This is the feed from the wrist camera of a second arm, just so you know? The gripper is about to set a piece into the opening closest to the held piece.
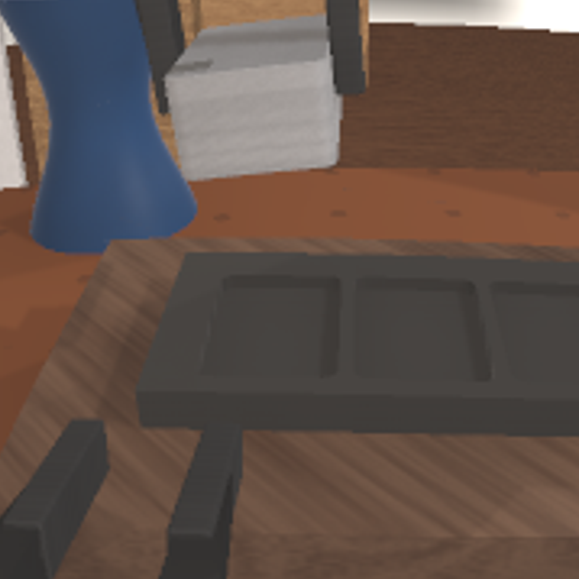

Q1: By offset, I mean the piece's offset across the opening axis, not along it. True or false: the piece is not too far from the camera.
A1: False

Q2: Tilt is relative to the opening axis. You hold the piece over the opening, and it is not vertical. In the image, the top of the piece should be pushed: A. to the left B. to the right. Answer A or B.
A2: B

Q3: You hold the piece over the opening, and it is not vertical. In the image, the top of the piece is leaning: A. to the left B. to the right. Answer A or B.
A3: A
